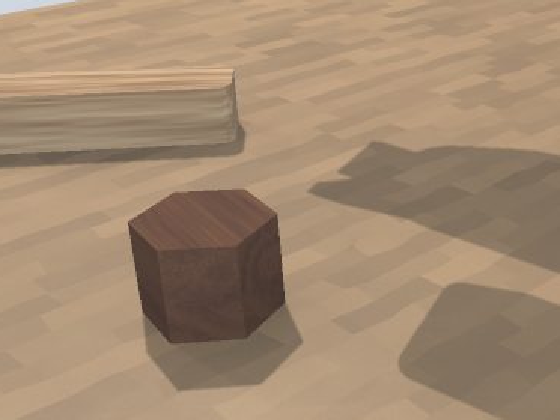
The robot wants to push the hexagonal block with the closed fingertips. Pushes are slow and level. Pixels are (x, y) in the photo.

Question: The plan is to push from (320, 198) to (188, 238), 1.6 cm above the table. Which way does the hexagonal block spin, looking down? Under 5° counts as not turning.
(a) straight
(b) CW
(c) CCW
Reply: c
